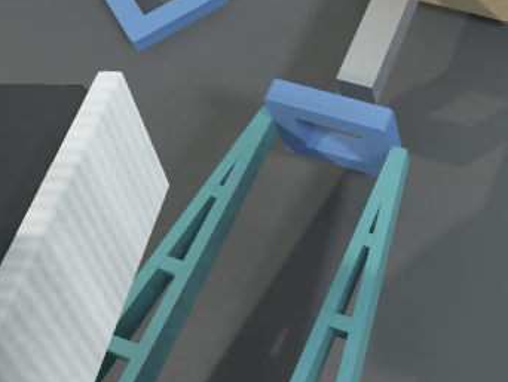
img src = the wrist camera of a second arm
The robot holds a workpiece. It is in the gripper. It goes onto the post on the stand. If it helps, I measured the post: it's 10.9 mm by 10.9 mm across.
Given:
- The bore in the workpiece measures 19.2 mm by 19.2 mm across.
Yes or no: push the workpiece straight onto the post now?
Yes. It's lined up and straight, so push it straight on.
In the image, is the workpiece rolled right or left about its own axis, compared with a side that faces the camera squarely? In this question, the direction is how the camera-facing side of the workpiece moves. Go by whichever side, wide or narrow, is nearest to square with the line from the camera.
left
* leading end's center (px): (341, 120)
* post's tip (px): (356, 92)
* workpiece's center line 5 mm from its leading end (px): (335, 136)
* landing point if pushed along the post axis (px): (355, 89)
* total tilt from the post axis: 0°
